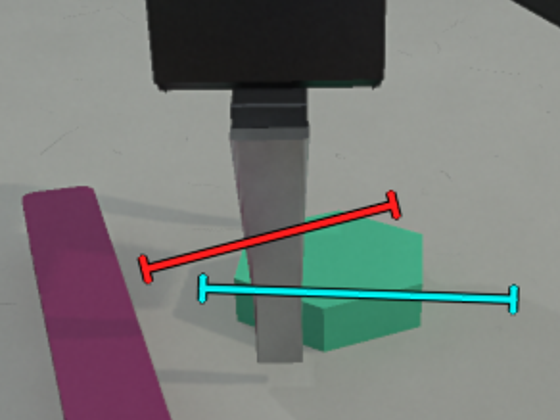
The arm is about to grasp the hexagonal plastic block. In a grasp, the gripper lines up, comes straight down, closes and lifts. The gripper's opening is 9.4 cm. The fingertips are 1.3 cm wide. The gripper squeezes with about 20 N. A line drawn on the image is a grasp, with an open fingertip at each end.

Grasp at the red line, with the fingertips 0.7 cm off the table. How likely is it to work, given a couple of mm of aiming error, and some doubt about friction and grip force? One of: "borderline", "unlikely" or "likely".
unlikely
